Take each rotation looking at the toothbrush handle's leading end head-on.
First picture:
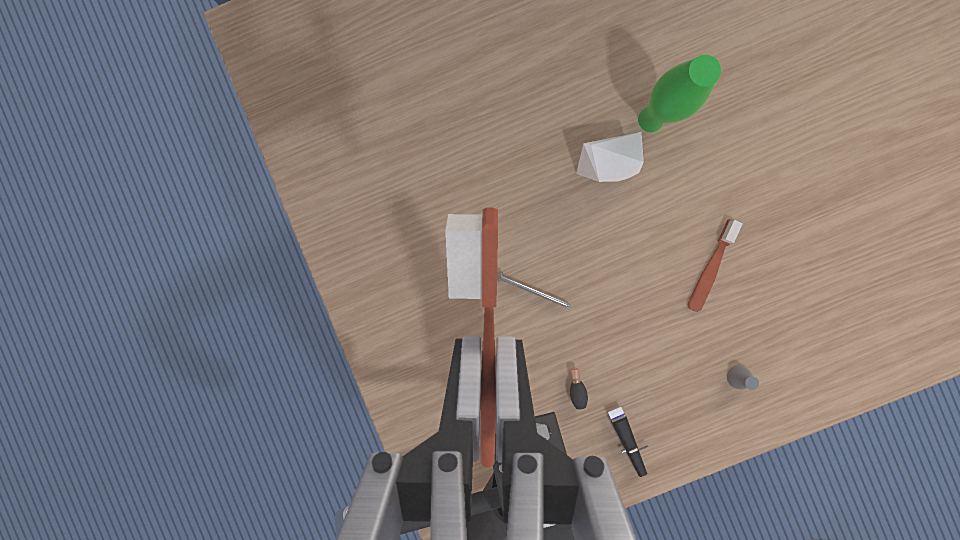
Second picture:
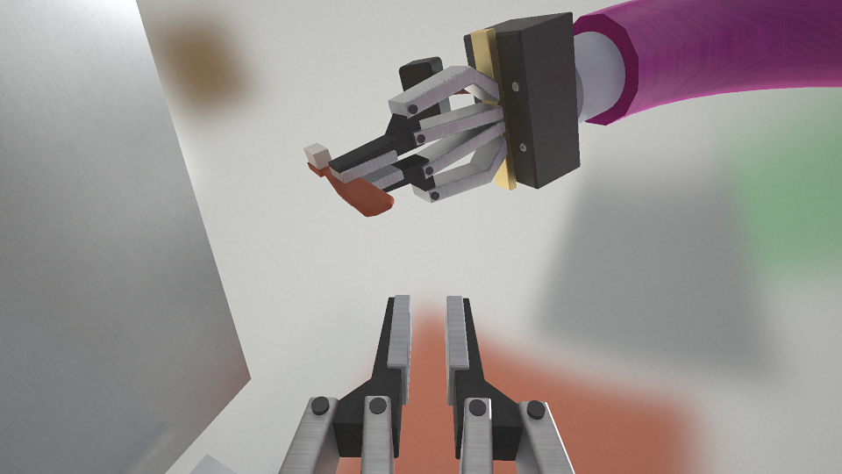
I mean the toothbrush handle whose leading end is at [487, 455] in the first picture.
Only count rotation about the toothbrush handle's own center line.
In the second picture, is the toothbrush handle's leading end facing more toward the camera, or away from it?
Toward
